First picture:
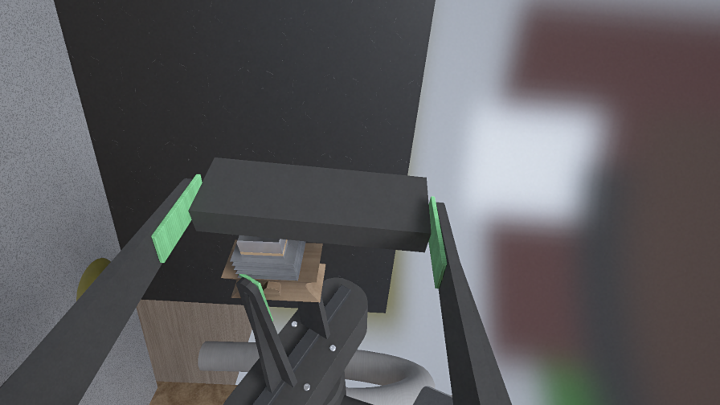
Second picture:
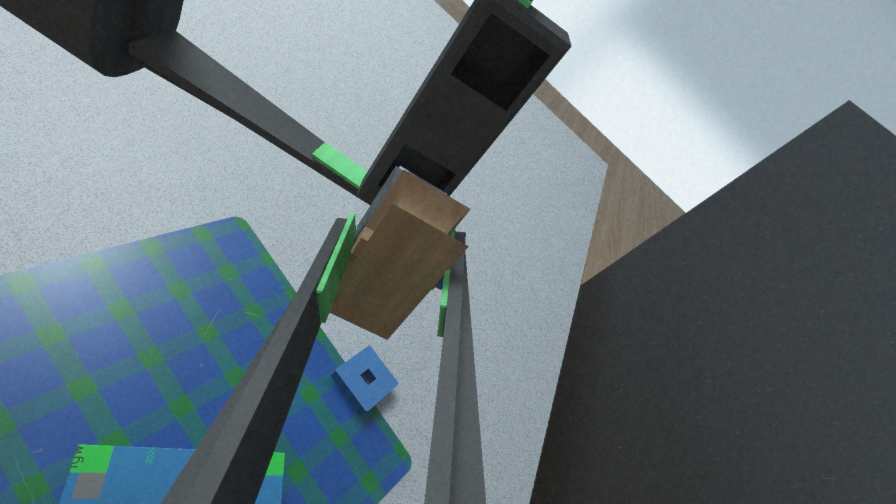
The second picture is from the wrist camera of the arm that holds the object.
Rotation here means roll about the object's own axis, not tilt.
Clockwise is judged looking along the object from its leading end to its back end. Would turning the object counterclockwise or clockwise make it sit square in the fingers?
clockwise

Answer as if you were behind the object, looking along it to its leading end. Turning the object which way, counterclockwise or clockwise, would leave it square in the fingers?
counterclockwise
